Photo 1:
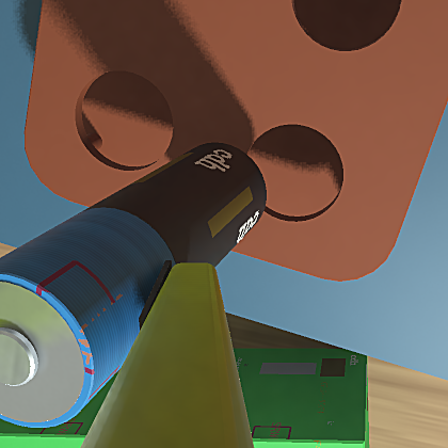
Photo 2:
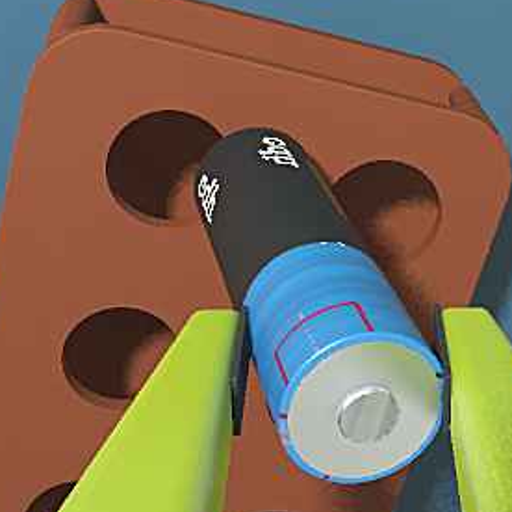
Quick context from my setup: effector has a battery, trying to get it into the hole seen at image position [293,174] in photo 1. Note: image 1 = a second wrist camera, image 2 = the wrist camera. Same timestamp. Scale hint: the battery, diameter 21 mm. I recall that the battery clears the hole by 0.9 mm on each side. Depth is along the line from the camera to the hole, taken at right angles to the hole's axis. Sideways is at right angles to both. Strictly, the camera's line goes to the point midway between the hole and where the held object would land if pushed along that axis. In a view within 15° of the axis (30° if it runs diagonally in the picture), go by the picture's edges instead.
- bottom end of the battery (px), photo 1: [220, 190]
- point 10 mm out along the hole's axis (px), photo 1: [287, 186]
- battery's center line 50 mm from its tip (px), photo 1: [99, 285]
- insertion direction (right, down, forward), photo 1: [0.10, -0.33, 0.94]
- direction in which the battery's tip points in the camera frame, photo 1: [0.24, -0.32, 0.92]
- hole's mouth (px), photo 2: [170, 170]
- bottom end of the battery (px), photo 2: [254, 184]
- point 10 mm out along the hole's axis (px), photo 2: [169, 192]
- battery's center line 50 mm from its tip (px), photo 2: [324, 328]
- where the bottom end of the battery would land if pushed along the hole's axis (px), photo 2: [251, 161]
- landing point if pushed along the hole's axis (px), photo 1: [230, 177]

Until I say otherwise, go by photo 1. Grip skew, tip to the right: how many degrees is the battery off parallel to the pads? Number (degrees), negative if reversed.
15

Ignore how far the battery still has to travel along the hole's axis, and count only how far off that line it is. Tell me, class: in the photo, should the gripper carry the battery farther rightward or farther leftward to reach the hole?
It should carry it farther rightward.

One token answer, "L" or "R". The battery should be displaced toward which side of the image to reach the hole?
R

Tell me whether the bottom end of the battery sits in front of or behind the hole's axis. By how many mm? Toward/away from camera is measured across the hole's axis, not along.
behind, 8 mm

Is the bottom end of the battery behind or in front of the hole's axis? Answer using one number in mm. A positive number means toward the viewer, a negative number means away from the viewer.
-8

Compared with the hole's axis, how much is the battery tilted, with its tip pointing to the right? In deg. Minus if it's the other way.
7

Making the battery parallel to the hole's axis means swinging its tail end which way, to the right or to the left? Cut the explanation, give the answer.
right
